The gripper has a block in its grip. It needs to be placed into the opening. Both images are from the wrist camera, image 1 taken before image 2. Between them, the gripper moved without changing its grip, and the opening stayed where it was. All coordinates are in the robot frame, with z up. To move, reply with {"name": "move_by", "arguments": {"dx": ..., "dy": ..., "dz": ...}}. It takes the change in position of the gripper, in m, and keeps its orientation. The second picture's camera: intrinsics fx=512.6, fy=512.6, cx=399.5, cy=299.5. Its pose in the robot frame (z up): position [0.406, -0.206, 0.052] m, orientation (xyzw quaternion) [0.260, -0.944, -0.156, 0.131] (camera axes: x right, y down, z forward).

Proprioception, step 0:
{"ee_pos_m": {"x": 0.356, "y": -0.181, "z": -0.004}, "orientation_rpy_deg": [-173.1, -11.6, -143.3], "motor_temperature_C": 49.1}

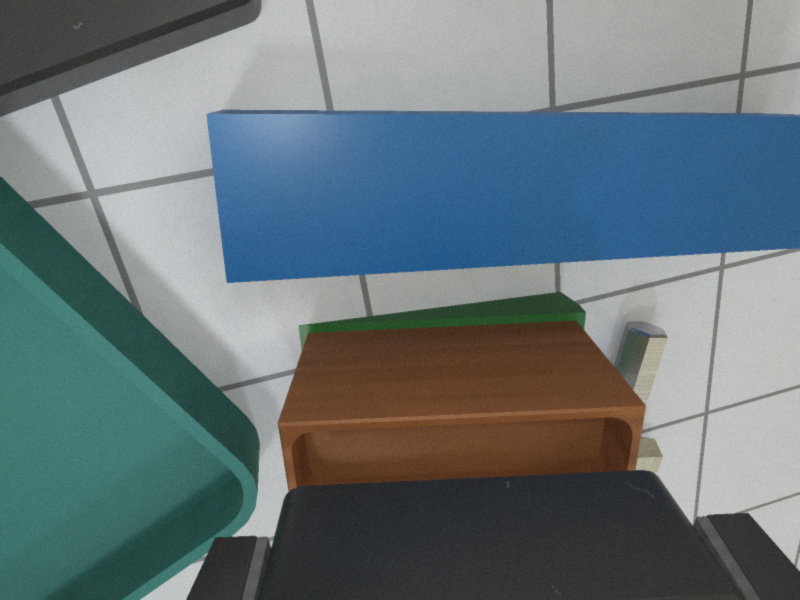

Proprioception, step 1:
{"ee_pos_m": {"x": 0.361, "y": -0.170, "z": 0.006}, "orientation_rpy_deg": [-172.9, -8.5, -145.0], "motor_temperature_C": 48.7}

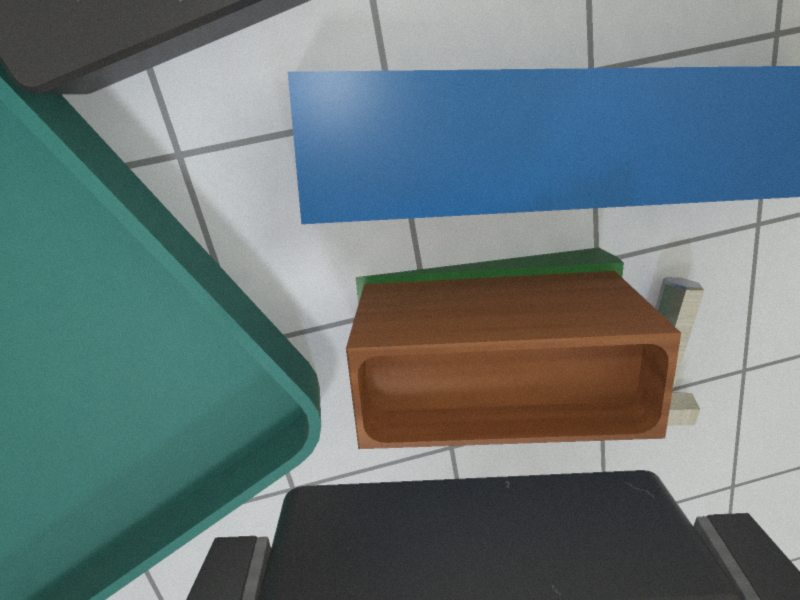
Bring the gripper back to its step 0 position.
{"name": "move_by", "arguments": {"dx": -0.005, "dy": -0.011, "dz": -0.010}}

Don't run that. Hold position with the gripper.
{"name": "move_by", "arguments": {"dx": 0.000, "dy": 0.000, "dz": 0.000}}
